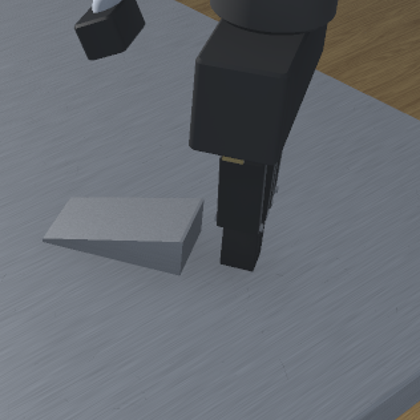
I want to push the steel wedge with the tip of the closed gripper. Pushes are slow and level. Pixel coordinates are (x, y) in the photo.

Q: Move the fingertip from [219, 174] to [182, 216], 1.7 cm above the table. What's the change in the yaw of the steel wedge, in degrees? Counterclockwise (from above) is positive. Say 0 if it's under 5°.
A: -17
